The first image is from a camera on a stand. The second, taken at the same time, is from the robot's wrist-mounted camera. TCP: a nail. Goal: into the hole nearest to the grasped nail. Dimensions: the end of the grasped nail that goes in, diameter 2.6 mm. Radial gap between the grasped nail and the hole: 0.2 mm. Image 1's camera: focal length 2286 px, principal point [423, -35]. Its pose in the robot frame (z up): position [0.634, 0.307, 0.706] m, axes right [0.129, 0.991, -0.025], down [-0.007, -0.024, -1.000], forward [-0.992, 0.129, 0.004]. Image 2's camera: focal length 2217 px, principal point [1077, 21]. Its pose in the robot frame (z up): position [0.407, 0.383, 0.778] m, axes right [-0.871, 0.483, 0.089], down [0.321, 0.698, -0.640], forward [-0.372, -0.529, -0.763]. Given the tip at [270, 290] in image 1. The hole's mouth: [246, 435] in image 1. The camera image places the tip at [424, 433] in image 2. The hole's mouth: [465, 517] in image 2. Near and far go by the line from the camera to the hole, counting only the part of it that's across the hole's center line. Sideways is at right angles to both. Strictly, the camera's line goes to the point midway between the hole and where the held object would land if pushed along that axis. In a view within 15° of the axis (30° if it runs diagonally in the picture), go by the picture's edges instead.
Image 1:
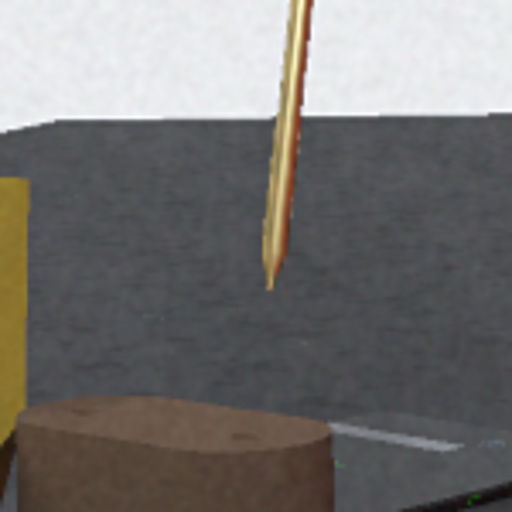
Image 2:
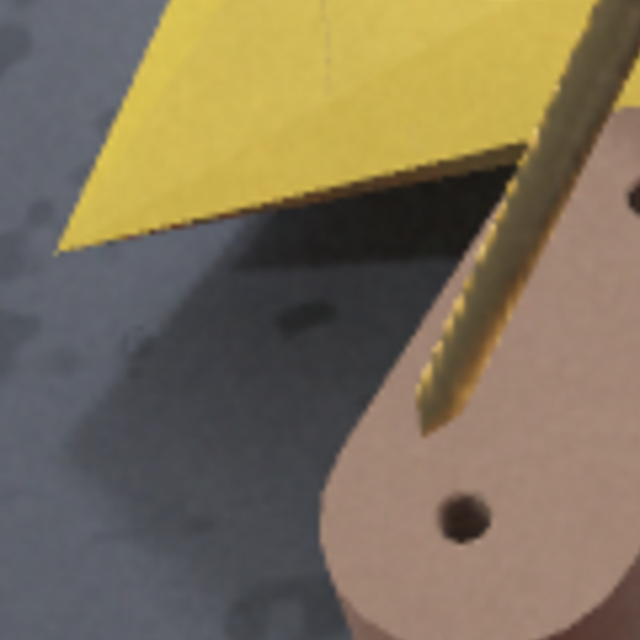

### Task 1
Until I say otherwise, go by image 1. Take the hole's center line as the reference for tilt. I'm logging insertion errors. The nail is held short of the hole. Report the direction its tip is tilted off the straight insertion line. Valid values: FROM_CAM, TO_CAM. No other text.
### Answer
TO_CAM
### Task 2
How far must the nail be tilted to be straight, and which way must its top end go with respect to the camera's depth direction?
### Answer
19 degrees, top end toward the camera
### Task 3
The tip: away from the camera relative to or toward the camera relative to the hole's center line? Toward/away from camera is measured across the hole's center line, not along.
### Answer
toward
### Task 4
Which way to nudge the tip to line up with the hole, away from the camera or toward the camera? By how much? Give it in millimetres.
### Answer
away, 1.1 mm
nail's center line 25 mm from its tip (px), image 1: [295, 56]
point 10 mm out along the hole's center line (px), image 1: [244, 337]
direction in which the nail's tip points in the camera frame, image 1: [-0.09, 0.94, -0.33]
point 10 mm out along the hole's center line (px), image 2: [442, 430]
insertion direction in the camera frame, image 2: [-0.09, 0.64, 0.76]
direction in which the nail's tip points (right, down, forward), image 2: [-0.42, 0.60, 0.68]
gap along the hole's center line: 14.9 mm
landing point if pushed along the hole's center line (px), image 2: [460, 565]
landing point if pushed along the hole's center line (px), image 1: [274, 436]
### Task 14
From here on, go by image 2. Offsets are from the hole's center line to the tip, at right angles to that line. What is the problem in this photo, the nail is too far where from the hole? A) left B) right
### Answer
A
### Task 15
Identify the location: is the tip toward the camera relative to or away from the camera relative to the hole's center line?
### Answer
toward
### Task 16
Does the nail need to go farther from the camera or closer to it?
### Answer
Farther from the camera, by 2.8 mm.
